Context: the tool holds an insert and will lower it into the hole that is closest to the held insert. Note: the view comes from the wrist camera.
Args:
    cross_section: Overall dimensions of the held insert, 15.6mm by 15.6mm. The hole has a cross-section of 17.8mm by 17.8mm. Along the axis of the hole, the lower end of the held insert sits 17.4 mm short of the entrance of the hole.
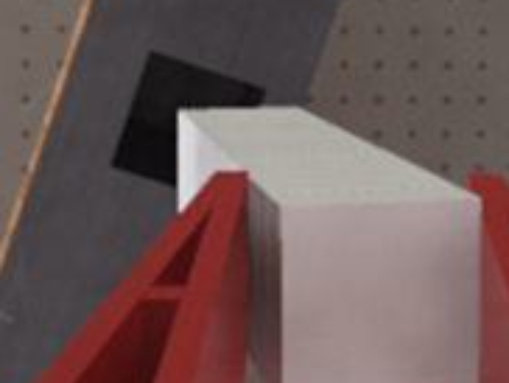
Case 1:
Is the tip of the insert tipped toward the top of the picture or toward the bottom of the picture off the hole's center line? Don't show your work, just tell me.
down
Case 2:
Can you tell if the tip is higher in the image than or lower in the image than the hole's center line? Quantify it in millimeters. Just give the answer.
1.9 mm lower
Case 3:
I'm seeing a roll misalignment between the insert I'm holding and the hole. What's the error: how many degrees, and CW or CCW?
19° CCW
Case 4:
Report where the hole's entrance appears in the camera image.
(188, 127)
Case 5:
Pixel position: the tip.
(238, 168)
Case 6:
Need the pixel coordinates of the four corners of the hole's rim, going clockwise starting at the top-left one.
(149, 49), (268, 89), (227, 205), (109, 166)
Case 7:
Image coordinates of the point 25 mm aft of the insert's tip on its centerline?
(270, 199)
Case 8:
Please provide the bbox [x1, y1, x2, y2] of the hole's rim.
[109, 49, 268, 205]
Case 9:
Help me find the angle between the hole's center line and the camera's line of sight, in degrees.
12
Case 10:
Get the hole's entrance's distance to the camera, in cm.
19.6 cm
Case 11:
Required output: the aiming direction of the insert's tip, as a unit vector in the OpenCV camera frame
[-0.20, 0.01, 0.98]
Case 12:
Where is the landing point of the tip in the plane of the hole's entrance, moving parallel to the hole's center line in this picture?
(235, 140)
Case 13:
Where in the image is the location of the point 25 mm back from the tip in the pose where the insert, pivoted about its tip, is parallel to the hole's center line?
(243, 220)
